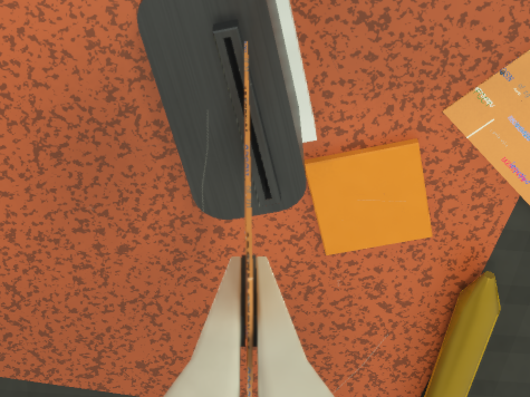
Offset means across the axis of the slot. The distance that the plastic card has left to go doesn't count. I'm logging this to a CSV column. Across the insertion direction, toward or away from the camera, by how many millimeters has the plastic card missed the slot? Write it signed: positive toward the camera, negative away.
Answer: 0.8
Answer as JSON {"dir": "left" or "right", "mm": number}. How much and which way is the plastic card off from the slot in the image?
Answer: {"dir": "left", "mm": 0.8}
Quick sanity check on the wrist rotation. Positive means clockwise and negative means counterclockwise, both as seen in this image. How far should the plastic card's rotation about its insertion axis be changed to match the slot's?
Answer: -12.4°
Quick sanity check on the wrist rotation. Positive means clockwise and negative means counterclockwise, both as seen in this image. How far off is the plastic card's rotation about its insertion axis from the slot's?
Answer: 12.4°
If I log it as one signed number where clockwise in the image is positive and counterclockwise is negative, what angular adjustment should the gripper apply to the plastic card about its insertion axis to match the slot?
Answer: -12.4°
